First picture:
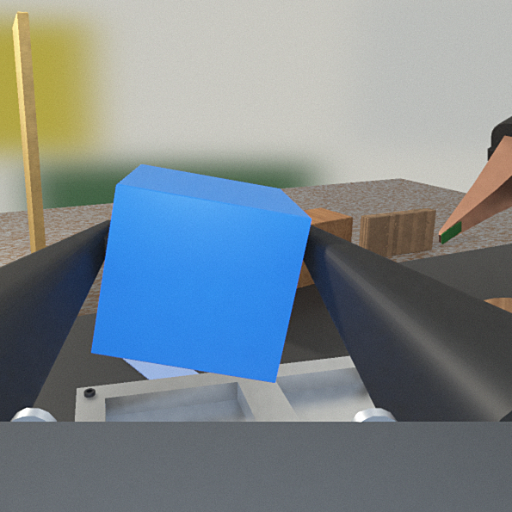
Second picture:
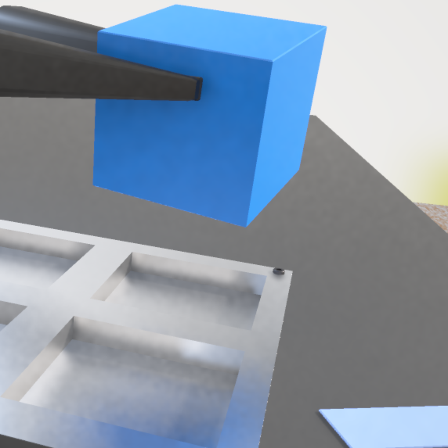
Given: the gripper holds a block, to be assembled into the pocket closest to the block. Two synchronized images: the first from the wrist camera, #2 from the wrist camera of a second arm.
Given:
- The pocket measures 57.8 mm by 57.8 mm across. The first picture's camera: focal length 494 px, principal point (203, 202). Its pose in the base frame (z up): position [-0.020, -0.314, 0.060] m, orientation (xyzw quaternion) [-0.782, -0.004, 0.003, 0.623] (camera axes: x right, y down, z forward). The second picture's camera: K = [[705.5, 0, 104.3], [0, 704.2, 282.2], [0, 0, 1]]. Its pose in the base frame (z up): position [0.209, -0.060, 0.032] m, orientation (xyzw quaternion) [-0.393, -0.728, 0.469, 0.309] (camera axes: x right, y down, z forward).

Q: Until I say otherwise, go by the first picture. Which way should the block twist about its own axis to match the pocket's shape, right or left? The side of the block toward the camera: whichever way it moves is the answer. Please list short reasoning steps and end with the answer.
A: Across its bottom, its midline runs from (108, 315) to (263, 341)
Matched to the pocket, that would run from (107, 323) to (260, 334)
So it's rolled about 12° left
Answer: right

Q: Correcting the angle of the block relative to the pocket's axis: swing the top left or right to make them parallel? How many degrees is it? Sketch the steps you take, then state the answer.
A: Bottom at (186, 328)
50 mm back along its center line: (211, 193)
If it were straight, that would be at (185, 192)
The difference has a component of 26.3 px right
At about 2.96 px/mm, that's 26.3 / 2.96 = 8.9 mm
Its top leans asin(8.9 / 50) = 10° that way, so its bottom points left
Answer: left, 10°

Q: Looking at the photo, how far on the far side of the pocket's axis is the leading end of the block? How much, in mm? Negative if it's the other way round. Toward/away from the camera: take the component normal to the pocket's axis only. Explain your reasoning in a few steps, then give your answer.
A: The first picture: bottom at (186, 328), pocket at (184, 434)
The second picture: bottom at (199, 177), pocket at (184, 286)
Let g be the gap along the axis, d the offset away from the first picture's camera, and s the offset to the right in the first picture
s ≈ 1.1 mm
In the first picture it looks 34.2 mm out along the axis: 0.79 g + 0.62 d = 34.2
In the second picture it looks 0.2 mm across the axis (right is positive): 0.95 d - 0.31 s = 0.2
Solving: g = 42.8 mm, d = 0.6 mm
Answer: 0.6

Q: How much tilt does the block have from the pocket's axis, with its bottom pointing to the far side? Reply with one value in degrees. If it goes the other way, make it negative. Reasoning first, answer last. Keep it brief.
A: If it were straight, the block would be seen about 63° from end-on
It's seen about 66° from end-on
Its top leans 66 - 63 = 3° to the far side, so its bottom points to the near side
Answer: -3
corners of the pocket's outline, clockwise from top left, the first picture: (104, 398), (237, 381), (285, 480), (107, 510)
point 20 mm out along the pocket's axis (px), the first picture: (184, 387)
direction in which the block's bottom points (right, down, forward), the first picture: [-0.18, 0.97, 0.17]
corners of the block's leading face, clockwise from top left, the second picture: (92, 186), (163, 139), (298, 170), (245, 228)
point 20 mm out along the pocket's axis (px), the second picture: (191, 237)
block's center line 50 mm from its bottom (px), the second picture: (216, 35)
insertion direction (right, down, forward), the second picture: [-0.08, 0.93, 0.37]
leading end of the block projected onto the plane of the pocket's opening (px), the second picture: (184, 287)
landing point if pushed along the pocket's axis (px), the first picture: (187, 433)

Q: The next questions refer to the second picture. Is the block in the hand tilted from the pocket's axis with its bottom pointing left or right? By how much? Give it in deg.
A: right, 1°

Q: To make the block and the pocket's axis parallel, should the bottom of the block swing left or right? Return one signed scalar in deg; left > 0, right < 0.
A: 1
